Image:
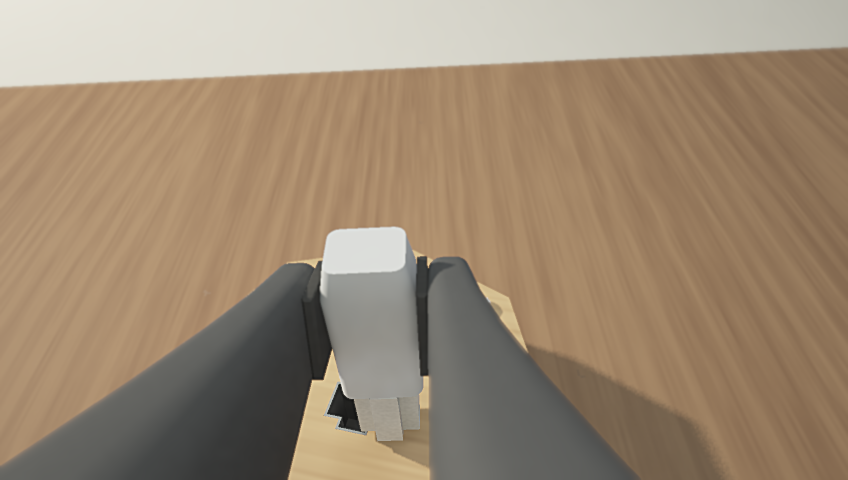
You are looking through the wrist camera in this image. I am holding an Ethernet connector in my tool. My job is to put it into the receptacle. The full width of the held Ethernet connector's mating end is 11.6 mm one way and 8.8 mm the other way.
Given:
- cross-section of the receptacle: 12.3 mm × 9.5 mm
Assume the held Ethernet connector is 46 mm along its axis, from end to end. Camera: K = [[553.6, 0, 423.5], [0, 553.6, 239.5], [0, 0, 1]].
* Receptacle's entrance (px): x=360, y=404
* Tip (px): x=391, y=415
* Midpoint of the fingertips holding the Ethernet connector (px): x=375, y=295
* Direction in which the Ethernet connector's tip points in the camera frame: [0.05, 0.75, 0.66]
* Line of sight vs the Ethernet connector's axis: 31°
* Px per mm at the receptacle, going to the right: 4.9
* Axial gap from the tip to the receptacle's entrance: 1 mm
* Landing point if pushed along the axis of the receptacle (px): x=391, y=419
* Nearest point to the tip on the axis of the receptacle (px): x=359, y=401
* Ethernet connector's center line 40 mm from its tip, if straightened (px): x=369, y=284
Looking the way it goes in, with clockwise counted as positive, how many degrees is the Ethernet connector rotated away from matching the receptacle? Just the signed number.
-15
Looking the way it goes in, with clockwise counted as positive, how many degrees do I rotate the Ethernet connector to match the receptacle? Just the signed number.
+15
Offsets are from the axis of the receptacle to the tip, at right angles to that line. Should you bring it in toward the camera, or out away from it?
Out away from it
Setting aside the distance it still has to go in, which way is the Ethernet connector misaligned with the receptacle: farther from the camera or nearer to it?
Nearer
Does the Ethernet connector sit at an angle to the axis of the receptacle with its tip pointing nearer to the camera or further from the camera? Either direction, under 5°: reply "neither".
neither
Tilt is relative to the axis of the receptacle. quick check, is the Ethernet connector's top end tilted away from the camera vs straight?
yes
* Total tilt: 2°
